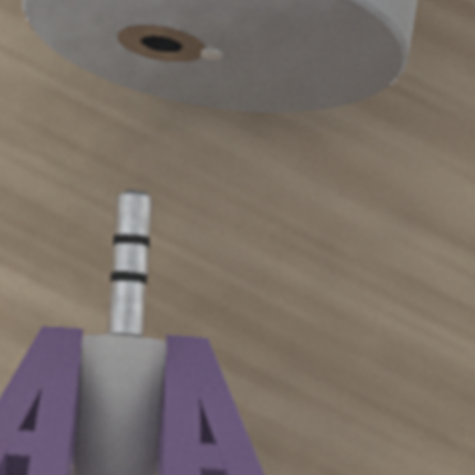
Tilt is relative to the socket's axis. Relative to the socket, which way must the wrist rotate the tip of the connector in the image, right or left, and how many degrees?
Right, 5.6 degrees

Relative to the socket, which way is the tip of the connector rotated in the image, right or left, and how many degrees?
Left, 5.6 degrees

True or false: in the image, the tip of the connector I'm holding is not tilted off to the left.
False

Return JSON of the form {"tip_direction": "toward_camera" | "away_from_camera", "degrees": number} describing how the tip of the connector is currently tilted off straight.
{"tip_direction": "toward_camera", "degrees": 2.1}

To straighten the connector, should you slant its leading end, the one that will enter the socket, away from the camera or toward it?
away

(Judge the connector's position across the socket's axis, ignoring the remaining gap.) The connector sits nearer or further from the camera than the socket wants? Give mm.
Nearer, 1.1 mm.
